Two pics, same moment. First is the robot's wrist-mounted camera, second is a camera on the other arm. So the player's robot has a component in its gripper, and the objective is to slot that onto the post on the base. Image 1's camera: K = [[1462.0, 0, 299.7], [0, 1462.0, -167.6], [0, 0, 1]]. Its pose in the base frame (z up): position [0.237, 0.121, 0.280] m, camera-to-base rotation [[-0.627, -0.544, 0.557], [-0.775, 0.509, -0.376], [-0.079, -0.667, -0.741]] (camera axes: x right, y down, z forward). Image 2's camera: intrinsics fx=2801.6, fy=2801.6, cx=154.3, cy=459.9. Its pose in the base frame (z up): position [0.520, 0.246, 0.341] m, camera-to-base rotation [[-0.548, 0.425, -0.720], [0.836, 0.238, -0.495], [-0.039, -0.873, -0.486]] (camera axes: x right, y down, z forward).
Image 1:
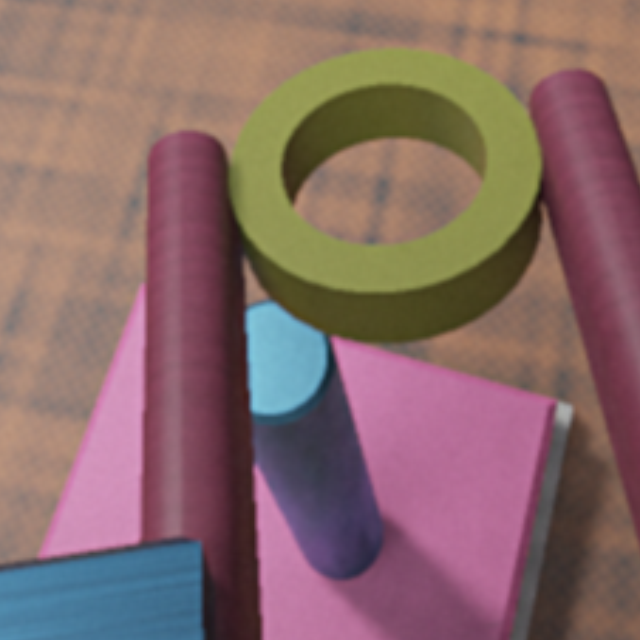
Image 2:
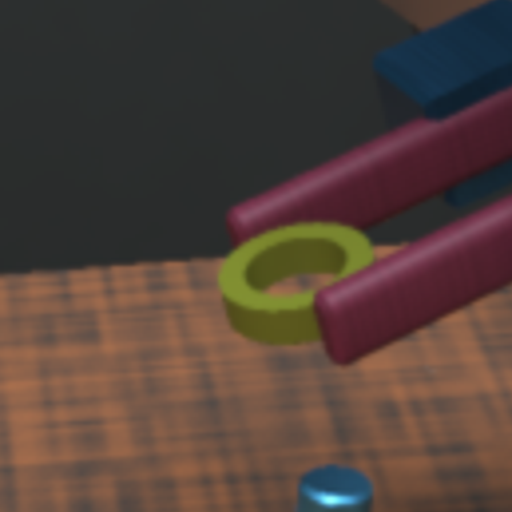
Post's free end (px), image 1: [272, 357]
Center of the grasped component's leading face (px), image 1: [391, 215]
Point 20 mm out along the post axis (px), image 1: [230, 251]
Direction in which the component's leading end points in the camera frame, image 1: [0.13, 0.80, 0.59]
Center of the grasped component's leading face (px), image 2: [303, 302]
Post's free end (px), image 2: [336, 480]
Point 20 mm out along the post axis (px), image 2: [351, 326]
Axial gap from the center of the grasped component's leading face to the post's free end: 0.0187 m
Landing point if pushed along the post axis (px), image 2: [290, 444]
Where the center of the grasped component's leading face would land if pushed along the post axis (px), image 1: [406, 319]

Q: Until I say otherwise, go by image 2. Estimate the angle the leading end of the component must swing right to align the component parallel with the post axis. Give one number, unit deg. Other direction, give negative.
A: -15

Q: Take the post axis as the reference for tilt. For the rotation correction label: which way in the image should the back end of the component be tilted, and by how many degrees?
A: Right, 15°

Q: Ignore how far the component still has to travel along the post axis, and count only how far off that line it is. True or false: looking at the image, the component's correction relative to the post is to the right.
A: True

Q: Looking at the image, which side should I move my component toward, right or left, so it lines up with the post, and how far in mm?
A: Right, 5.7 mm

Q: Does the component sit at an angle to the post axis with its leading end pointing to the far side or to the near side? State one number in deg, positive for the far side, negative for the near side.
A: 8

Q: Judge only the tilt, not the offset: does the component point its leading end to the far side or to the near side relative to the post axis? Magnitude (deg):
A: 8° to the far side

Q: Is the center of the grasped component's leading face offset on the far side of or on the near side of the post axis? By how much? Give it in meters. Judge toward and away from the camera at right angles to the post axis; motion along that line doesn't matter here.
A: 0.0078 m to the far side

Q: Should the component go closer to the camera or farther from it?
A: Closer
